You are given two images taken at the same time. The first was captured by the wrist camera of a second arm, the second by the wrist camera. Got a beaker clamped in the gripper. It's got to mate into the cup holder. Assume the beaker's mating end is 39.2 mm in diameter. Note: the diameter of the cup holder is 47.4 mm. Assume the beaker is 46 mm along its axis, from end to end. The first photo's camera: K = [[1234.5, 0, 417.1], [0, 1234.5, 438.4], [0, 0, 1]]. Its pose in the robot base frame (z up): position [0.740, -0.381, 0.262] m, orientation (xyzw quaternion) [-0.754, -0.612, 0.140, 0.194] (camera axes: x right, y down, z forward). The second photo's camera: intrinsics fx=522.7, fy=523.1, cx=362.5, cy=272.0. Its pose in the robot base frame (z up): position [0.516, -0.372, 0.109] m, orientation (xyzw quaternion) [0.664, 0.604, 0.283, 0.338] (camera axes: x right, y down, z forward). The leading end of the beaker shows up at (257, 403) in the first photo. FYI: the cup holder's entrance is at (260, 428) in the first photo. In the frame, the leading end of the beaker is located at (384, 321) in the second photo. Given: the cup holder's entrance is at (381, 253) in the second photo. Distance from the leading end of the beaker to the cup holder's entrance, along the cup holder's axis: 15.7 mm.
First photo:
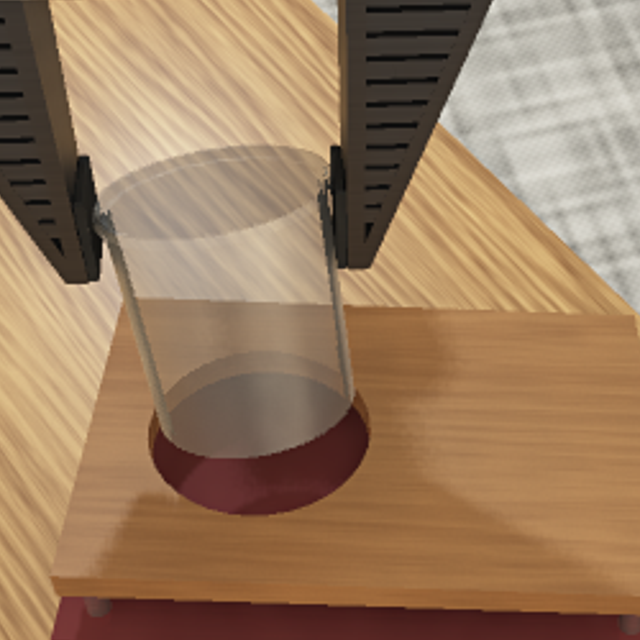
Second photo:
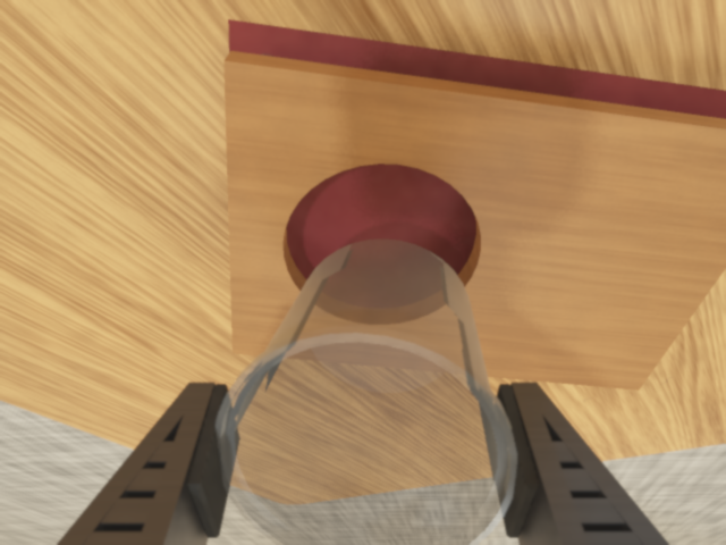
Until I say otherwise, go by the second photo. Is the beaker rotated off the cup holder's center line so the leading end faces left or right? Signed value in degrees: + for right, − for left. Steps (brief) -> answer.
Leading end at (384, 321)
30 mm back along its center line: (371, 401)
If it were straight, that would be at (389, 436)
The difference has a component of 15.9 px left
At about 5.66 px/mm, that's 15.9 / 5.66 = 2.8 mm
Its tail end leans asin(2.8 / 30) = 5° that way, so its leading end points right
=> 5

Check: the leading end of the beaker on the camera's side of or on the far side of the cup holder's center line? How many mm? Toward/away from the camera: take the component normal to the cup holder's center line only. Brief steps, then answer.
The second photo: leading end at (384, 321), cup holder at (381, 253)
The first photo: leading end at (257, 403), cup holder at (260, 428)
Let g be the gap along the axis, d the offset away from the second photo's camera, and s the offset to the right in the second photo
s ≈ -0.2 mm
In the second photo it looks 15.2 mm out along the axis: 0.59 g + 0.81 d = 15.2
In the first photo it looks 5.1 mm out along the axis: 0.67 g - 0.74 d + 0.02 s = 5.1
Solving: g = 15.7 mm, d = 7.3 mm
=> Far side, 7.3 mm

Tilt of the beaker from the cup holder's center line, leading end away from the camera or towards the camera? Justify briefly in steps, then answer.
Leading end at (384, 321)
30 mm back along its center line: (371, 401)
If it were straight, that would be at (389, 436)
The difference has a component of 29.1 px towards the camera
At about 3.46 px/mm, that's 29.1 / 3.46 = 8.4 mm
Its tail end leans asin(8.4 / 30) = 16° that way, so its leading end points away from the camera
=> Away

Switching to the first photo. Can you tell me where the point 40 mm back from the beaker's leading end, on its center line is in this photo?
(218, 218)

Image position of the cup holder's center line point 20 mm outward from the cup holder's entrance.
(253, 362)

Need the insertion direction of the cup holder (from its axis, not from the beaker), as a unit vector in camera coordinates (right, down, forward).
[-0.03, 0.67, 0.75]

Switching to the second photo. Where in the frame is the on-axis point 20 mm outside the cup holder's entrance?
(384, 309)

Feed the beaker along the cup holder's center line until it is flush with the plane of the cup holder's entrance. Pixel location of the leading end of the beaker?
(382, 277)

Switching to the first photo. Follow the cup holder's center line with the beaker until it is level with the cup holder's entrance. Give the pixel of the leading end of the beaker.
(262, 454)
